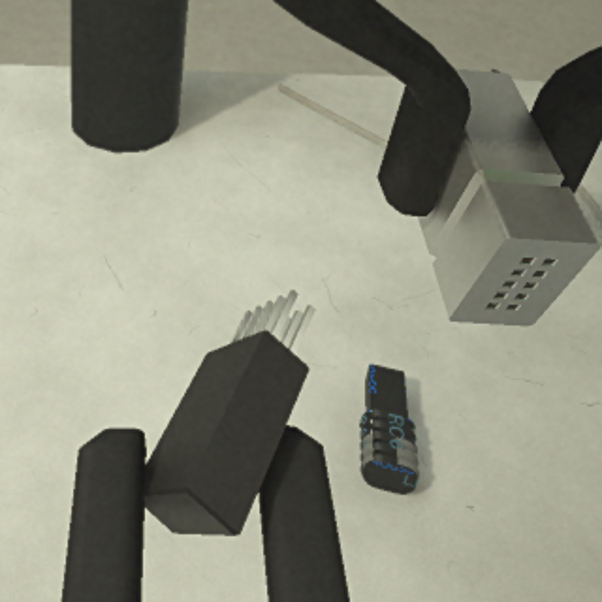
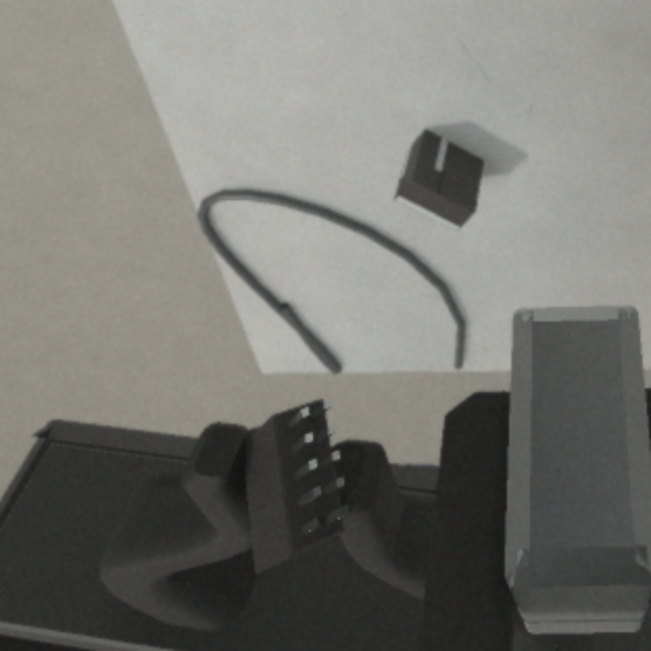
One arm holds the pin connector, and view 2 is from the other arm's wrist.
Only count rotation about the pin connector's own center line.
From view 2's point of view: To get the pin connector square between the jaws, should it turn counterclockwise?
No
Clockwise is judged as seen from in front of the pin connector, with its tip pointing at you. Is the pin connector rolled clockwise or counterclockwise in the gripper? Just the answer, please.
Counterclockwise
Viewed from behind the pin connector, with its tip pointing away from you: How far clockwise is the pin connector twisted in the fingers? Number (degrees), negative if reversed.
31
